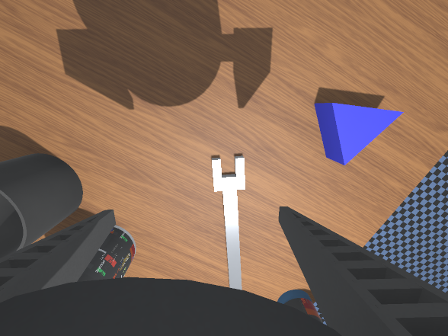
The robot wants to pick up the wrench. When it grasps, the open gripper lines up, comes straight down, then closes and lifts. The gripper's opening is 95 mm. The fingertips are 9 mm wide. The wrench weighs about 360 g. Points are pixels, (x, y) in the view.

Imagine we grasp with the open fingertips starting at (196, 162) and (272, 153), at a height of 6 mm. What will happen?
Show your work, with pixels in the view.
Way in: clear.
The fingers overlap it by 4 mm from their tips.
Width at the pads: 39 mm
Once gripped, the pads press on it head-on.
Weight: about 360 g
Center of mass: (231, 226), 96 mm horizontally from the middle of where it's gripped
That's more twist than the pads can resist.
Answer: It swings in the fingers, since they grip too far from its center of mass.
